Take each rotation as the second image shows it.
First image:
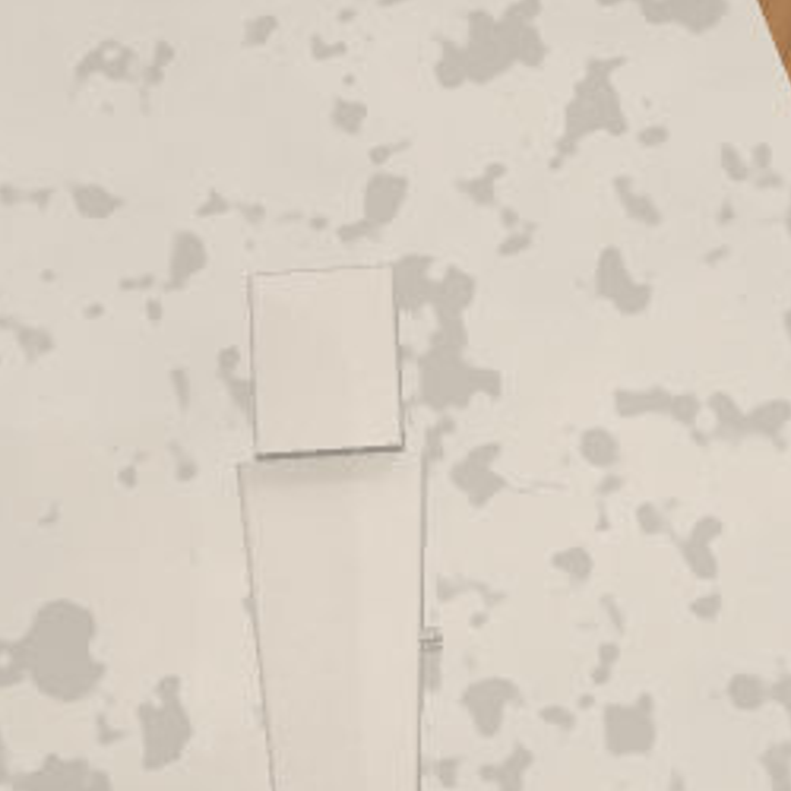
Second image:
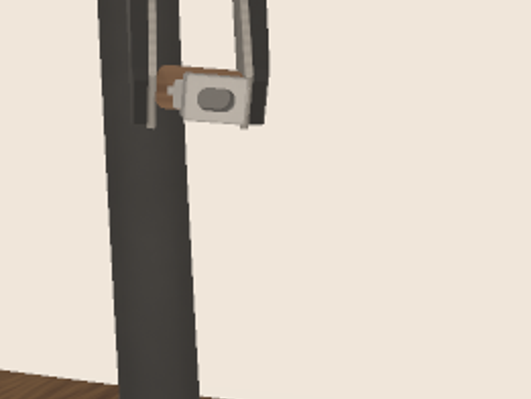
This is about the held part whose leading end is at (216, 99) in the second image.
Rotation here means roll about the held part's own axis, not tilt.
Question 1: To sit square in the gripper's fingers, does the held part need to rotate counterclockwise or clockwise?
counterclockwise
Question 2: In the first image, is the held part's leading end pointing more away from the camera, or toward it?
away
